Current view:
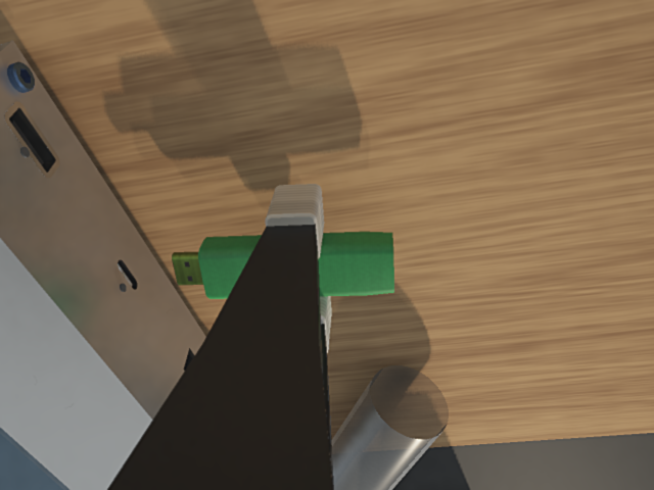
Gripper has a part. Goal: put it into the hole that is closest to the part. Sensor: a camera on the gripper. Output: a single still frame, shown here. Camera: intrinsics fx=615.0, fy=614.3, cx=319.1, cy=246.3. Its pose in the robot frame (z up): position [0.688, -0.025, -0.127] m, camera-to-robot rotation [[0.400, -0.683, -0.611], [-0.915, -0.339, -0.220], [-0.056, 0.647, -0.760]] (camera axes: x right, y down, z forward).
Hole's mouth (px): [127, 274]
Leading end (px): [175, 269]
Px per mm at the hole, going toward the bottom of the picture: 4.4
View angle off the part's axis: 71°
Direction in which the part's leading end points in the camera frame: [-0.99, 0.03, 0.10]
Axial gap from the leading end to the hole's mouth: 11.6 mm
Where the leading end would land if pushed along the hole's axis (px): [130, 278]

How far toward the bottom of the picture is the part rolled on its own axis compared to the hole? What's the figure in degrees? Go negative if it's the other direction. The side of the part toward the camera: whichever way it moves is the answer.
-11

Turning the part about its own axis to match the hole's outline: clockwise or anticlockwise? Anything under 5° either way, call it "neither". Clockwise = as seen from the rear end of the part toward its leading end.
Anticlockwise

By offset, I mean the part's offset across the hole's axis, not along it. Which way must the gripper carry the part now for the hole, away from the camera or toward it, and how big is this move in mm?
Toward the camera, 0.7 mm.

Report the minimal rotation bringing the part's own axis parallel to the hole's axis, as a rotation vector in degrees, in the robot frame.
[0, 0, 13]

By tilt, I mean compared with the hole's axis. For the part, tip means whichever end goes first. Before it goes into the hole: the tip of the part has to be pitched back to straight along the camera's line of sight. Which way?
Away from the lens

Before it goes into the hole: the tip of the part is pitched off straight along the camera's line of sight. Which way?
Toward the lens

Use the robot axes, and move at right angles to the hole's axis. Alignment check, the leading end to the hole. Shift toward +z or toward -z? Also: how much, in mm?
0.1 mm -z

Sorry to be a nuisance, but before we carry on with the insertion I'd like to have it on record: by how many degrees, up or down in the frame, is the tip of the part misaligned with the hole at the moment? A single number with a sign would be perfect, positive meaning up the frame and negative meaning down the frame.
+10°

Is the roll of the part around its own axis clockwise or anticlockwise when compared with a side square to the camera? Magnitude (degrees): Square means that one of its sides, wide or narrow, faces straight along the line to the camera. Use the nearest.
31° anticlockwise

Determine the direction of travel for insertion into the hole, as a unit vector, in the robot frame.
[-0.66, 0.75, 0.00]
